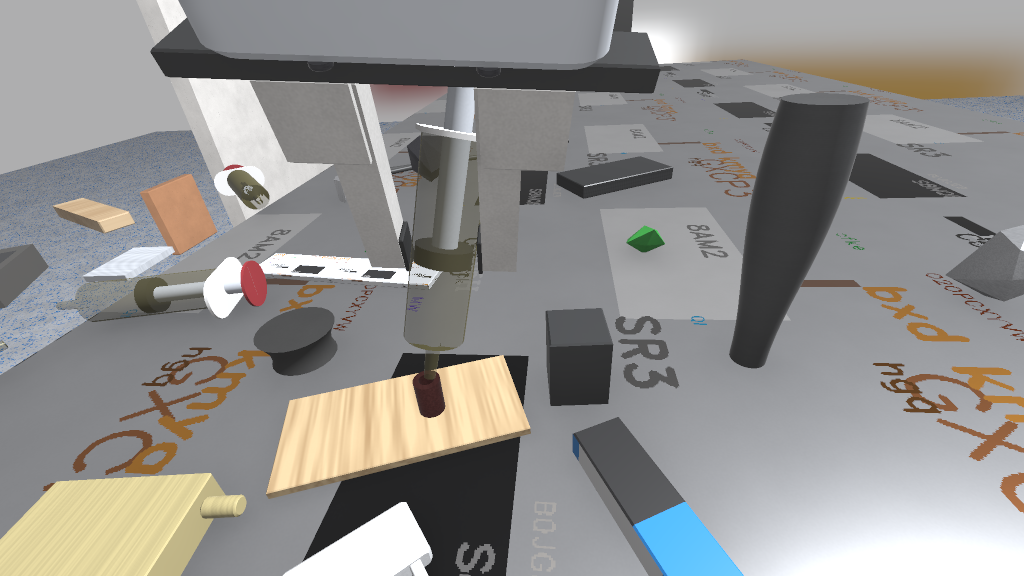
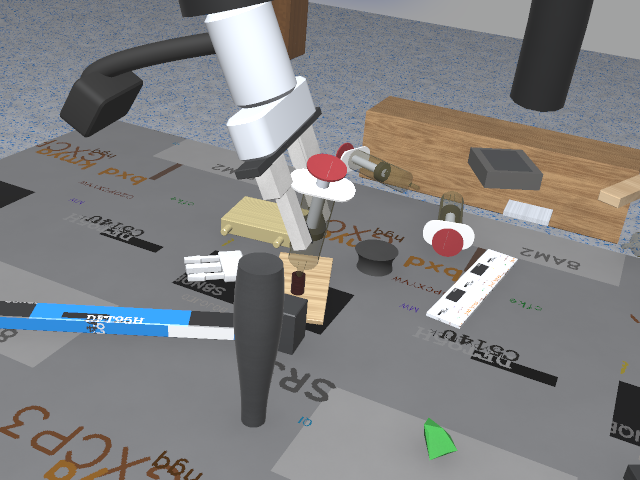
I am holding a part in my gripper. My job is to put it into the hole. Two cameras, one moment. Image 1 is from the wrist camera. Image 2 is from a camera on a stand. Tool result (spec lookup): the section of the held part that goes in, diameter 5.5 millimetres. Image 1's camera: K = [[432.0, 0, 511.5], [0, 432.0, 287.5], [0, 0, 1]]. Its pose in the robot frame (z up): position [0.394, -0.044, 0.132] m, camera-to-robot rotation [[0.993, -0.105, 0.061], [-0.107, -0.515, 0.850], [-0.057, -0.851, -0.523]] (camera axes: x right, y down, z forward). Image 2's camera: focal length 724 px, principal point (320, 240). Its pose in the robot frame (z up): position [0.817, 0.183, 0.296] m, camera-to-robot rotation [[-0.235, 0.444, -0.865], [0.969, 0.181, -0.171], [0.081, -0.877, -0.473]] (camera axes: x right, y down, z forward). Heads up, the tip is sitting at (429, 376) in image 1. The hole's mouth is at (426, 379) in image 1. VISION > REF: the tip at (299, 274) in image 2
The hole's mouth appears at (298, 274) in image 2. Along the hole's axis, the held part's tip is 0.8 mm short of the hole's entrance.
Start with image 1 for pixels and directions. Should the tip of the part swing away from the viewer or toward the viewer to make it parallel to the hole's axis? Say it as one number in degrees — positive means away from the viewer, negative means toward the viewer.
8

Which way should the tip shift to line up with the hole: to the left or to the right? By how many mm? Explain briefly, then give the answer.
Tip at (429, 376), hole at (426, 379)
Gap along the axis ≈ 0.8 mm
Pushed straight in, it lands at (429, 377)
Its miss has a component of 4.1 px to the right
Scale that way ≈ 2.71 px/mm
Offset = 4.1 / 2.71 = 1.5 mm
Answer: 1.5 mm left

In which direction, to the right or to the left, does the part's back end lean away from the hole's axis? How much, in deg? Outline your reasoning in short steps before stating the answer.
Tip at (429, 376)
50 mm back along its center line: (444, 250)
If it were straight, that would be at (405, 259)
The difference has a component of 41.2 px to the right
At about 3.08 px/mm, that's 41.2 / 3.08 = 13.4 mm
Its back end leans asin(13.4 / 50) = 16° that way, so its tip points to the left
Answer: 16 deg right
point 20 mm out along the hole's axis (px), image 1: (417, 337)
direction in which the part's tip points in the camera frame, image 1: [-0.16, 0.93, 0.33]
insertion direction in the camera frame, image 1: [0.06, 0.85, 0.52]
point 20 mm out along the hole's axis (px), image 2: (300, 251)
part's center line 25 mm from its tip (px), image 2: (305, 251)
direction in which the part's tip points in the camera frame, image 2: [-0.19, 0.70, 0.69]
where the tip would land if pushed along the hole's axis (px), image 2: (299, 275)

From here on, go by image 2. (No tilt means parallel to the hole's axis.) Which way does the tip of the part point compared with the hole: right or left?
Left

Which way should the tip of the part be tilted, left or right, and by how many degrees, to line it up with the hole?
Right, 7 degrees
